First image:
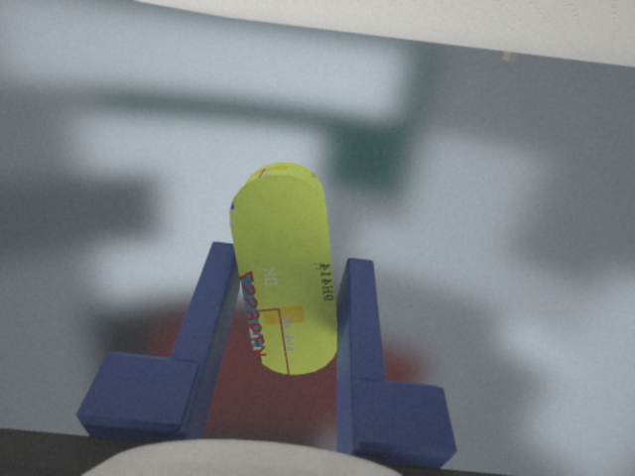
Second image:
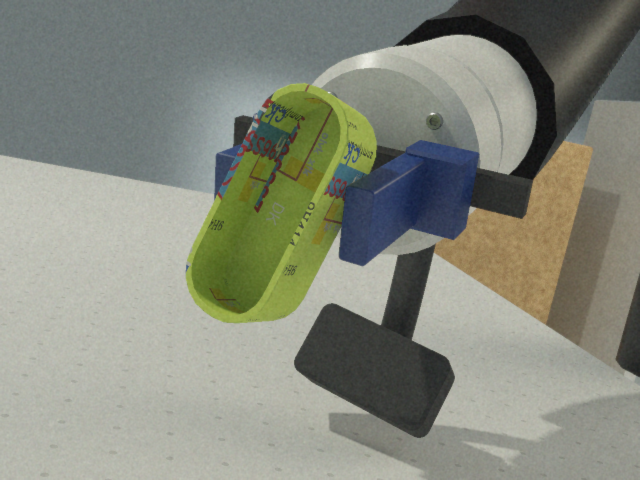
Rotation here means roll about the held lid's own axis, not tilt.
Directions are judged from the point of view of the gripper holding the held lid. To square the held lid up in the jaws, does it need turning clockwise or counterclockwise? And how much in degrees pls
13.4° clockwise

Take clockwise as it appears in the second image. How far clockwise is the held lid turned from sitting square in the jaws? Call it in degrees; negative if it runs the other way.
+13.4

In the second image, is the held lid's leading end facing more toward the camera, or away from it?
toward

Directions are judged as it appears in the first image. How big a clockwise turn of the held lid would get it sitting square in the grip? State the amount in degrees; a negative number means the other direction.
+13.4
